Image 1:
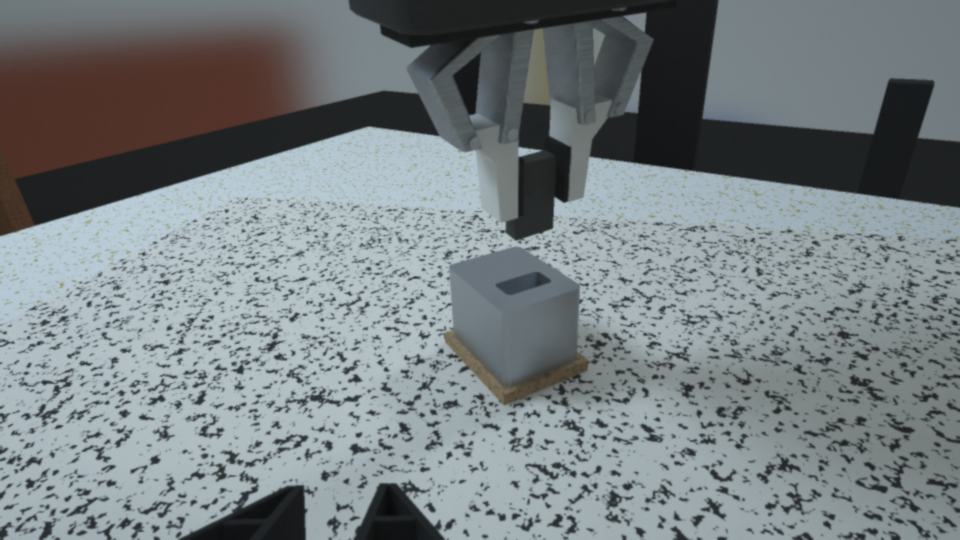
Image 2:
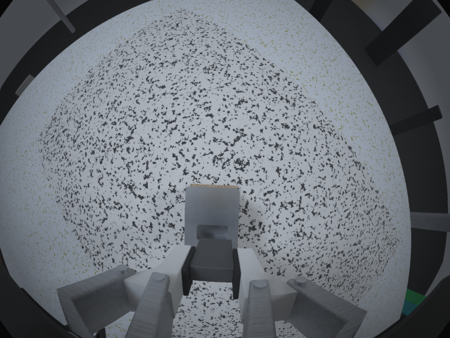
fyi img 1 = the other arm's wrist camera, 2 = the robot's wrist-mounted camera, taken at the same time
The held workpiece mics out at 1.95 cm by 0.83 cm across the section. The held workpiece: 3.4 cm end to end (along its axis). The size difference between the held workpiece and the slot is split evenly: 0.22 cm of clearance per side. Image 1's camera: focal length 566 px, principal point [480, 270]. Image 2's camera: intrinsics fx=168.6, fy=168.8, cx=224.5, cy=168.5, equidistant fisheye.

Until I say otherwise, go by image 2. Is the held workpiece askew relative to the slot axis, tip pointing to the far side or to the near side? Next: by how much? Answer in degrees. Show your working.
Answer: If it were straight, the held workpiece would be seen about 19° from end-on
It's seen about 25° from end-on
Its rear end leans 25 - 19 = 6° to the far side, so its tip points to the near side
So: Near side, 6 deg

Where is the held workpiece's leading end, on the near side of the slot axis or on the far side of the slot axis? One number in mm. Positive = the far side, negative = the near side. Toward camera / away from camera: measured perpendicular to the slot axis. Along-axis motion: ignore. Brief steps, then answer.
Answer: Image 2: tip at [215, 244], slot at [212, 233]
Image 1: tip at [529, 231], slot at [523, 282]
Let g be the gap along the axis, d the offset away from image 2's camera, and s the offset to the right in image 2
s ≈ 2.6 mm
In image 2 it looks 7.1 mm out along the axis: 0.26 g + 0.96 d - 0.04 s = 7.1
In image 1 it looks 22.1 mm out along the axis: 0.88 g - 0.41 d + 0.25 s = 22.1
Solving: g = 24.7 mm, d = 0.8 mm
So: 0.8

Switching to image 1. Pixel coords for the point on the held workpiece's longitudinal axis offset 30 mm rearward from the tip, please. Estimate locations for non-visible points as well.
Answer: [530, 166]

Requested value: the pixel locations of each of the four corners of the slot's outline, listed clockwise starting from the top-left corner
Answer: [493, 284], [537, 270], [553, 281], [508, 296]

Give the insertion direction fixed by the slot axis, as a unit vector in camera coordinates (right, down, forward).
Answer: [0.04, 0.89, 0.46]

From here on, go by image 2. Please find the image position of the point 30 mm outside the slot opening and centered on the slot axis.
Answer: [211, 246]

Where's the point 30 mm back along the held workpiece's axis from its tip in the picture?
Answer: [212, 271]

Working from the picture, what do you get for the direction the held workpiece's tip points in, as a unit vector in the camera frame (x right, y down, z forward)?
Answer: [0.00, 0.01, 1.00]

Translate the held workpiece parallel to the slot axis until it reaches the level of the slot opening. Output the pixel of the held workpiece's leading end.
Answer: [215, 234]

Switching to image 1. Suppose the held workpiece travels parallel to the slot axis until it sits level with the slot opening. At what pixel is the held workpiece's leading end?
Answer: [529, 282]
